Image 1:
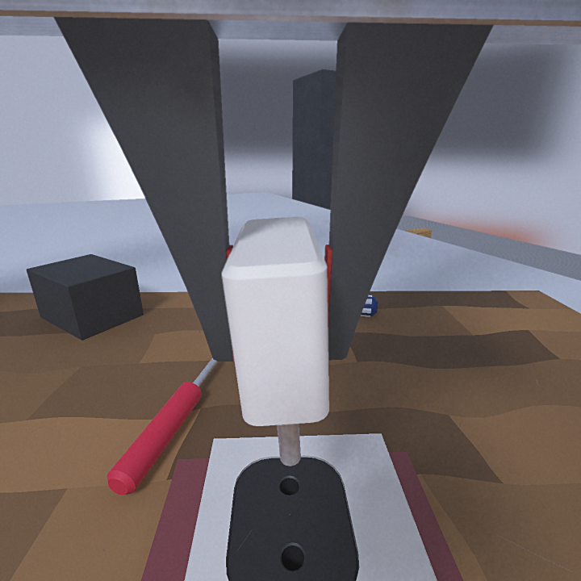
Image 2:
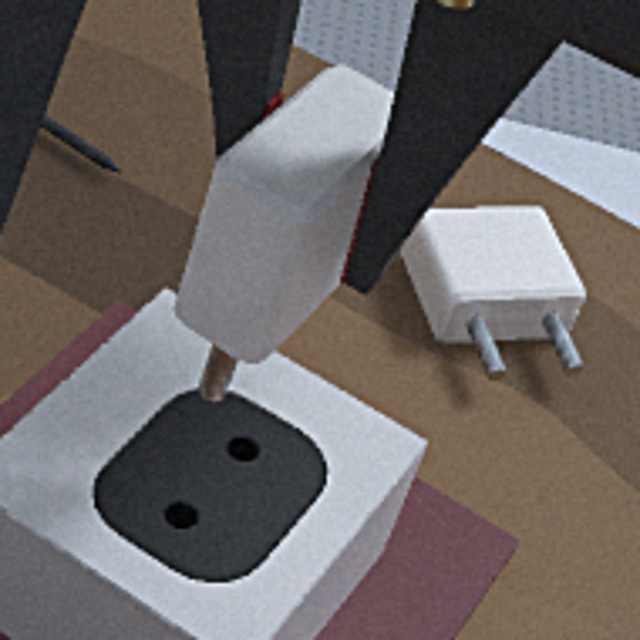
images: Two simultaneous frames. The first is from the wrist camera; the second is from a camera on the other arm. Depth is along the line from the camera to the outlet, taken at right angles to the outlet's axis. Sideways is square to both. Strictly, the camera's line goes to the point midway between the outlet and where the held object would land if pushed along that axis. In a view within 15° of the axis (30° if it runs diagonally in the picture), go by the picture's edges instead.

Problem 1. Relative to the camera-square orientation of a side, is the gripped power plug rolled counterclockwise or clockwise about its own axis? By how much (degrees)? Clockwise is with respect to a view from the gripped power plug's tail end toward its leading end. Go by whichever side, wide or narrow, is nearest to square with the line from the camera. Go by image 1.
Clockwise, 2°
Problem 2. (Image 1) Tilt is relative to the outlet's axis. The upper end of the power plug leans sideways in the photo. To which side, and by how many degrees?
Left, 4°
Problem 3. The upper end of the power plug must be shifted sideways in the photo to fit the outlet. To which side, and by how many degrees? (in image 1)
Right, 4°
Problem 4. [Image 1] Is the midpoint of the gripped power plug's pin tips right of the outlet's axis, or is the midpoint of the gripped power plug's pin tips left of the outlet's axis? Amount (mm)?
Left, 0.6 mm
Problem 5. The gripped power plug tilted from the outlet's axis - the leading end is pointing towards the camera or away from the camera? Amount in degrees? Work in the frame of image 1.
Away, 1°
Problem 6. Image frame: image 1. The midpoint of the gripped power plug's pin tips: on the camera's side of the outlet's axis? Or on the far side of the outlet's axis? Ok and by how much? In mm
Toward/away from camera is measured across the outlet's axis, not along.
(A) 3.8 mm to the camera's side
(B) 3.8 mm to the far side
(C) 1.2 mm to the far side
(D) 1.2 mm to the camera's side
C
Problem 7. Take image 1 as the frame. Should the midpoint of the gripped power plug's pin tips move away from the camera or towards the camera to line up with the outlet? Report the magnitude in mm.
Towards, 1.2 mm
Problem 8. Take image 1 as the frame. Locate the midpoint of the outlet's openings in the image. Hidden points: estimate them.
(290, 517)
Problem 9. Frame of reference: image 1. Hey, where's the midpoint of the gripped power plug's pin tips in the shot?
(289, 424)
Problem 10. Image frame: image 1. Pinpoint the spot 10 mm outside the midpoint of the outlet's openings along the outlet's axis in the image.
(291, 491)
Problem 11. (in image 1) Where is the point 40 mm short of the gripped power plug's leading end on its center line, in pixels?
(276, 263)
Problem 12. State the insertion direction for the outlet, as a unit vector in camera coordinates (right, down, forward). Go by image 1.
[-0.01, 0.92, 0.38]
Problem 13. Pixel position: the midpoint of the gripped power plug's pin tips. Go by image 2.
(245, 359)
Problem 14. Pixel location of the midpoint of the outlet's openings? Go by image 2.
(212, 480)
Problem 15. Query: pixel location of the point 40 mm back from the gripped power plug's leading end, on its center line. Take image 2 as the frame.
(314, 162)
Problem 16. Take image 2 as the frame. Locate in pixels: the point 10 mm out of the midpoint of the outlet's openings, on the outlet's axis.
(223, 441)
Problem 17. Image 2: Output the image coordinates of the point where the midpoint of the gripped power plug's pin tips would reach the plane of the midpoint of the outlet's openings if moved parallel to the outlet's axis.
(211, 486)
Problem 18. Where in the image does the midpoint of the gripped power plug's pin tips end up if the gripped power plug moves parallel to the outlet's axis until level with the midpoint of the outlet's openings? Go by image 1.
(288, 513)
